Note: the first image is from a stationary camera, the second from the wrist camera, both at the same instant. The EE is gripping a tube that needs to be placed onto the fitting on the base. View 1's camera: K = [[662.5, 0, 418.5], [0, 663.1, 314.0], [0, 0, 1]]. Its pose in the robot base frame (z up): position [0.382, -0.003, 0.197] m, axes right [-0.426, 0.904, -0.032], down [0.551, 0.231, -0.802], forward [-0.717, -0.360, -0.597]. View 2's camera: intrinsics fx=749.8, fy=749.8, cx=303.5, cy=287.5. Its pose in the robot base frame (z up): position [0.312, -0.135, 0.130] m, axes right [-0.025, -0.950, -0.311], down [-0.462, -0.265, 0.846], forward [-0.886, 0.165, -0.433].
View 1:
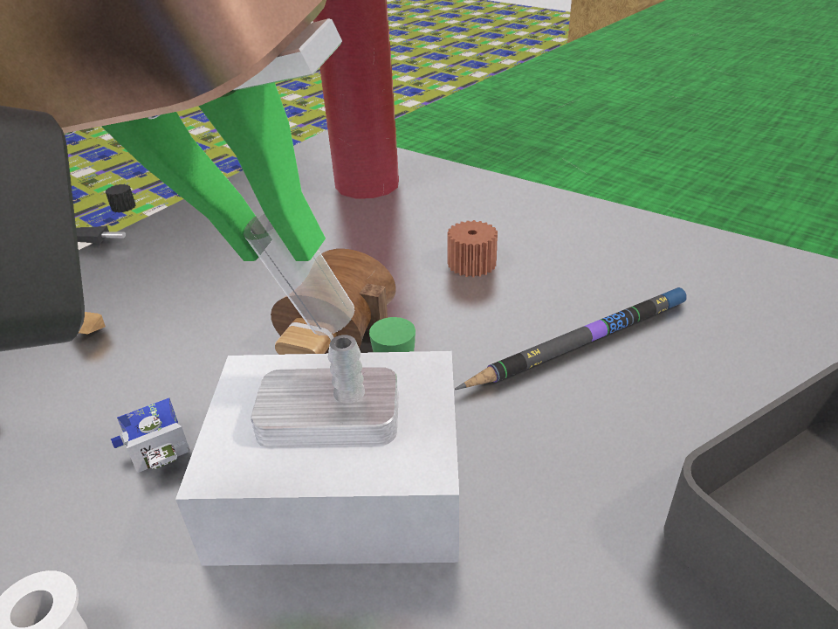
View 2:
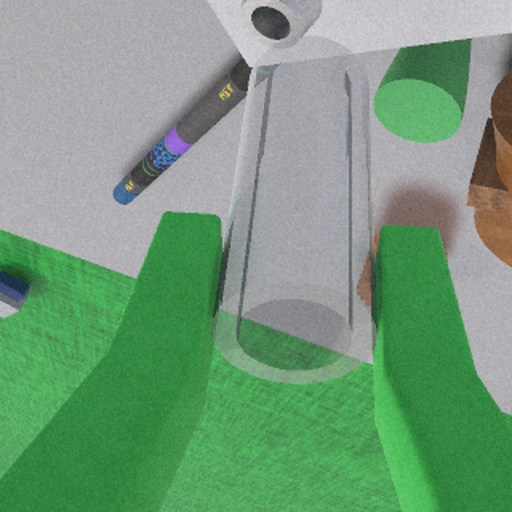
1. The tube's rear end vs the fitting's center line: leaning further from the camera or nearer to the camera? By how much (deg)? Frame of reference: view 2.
nearer, 19 degrees
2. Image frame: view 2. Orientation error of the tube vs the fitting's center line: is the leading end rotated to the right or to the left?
left
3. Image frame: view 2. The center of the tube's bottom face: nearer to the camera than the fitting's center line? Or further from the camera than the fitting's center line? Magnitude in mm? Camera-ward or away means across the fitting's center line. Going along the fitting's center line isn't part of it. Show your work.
View 2: leading end at [309, 89], fitting at [270, 23]
View 1: leading end at [333, 317], fitting at [342, 343]
Let g be the gap along the axis, d the offset away from view 2's camera, and s the offset to the right in view 2
s ≈ 8.4 mm
In view 2 it looks 5.3 mm out along the axis: 0.74 g + 0.68 d - 0.04 s = 5.3
In view 1 it looks -2.2 mm across the axis (right is positive): 0.82 d - 0.58 s = -2.2
Solving: g = 4.6 mm, d = 3.3 mm
So: further, 3.3 mm
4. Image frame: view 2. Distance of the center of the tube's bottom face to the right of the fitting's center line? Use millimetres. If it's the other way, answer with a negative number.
8.4
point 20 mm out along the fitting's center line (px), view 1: [336, 294]
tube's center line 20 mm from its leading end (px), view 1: [304, 276]
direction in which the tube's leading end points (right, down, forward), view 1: [0.38, 0.68, 0.63]
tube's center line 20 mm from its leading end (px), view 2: [303, 184]
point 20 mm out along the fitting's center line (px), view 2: [217, 135]
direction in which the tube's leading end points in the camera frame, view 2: [0.04, -0.75, 0.66]
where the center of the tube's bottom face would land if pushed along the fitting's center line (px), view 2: [319, 65]
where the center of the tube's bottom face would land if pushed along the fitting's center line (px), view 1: [334, 328]
